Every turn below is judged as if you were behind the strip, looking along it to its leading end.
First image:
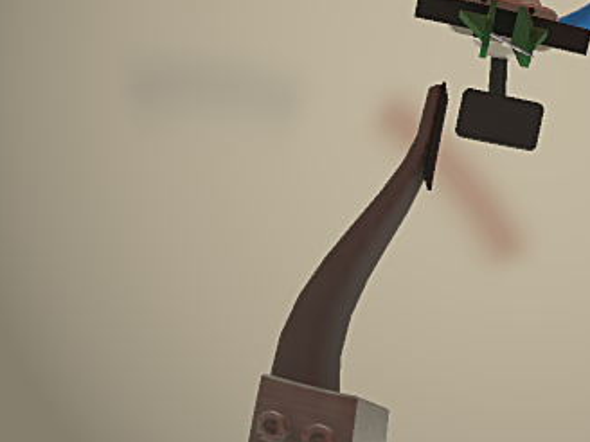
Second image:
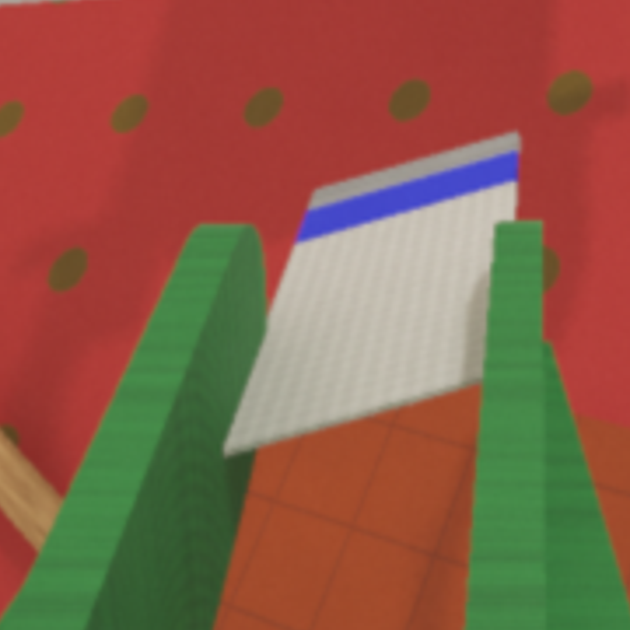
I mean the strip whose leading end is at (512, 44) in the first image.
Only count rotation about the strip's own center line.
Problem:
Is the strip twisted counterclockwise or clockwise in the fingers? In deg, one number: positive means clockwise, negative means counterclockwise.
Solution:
-16
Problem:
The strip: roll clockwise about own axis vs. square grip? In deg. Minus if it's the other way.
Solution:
-16
